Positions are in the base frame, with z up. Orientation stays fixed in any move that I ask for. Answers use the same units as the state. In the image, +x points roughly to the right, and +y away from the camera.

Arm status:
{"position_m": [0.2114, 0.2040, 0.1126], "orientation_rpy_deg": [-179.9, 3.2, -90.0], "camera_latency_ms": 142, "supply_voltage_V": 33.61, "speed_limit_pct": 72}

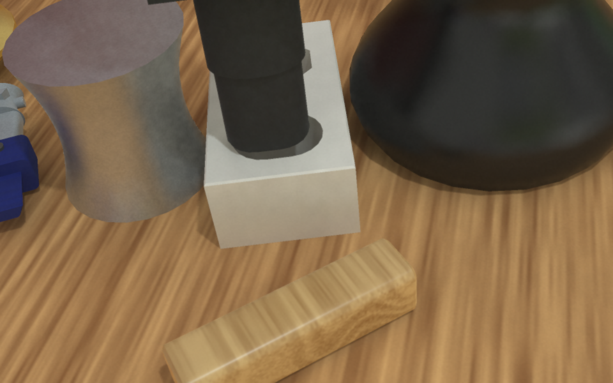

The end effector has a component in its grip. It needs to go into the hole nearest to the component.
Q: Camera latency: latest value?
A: 142 ms
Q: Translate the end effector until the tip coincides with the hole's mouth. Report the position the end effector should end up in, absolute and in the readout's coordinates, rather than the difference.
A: [0.2140, 0.2042, 0.1113]
